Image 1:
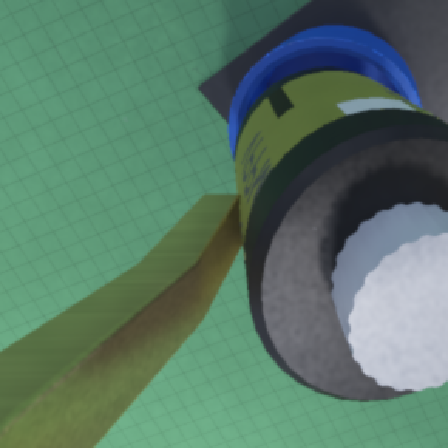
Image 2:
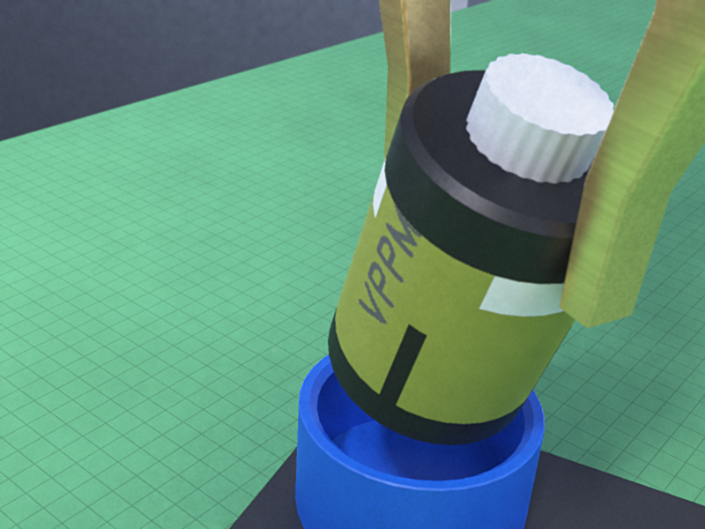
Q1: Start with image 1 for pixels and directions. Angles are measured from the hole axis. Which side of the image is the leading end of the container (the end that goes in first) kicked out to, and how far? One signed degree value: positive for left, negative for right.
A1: 16°

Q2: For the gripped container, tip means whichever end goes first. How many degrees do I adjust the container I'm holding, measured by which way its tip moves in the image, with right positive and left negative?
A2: 16°

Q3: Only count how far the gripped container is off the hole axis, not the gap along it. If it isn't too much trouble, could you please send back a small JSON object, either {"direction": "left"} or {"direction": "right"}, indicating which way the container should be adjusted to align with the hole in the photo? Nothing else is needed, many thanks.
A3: {"direction": "left"}

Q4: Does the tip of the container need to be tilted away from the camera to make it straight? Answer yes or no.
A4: no
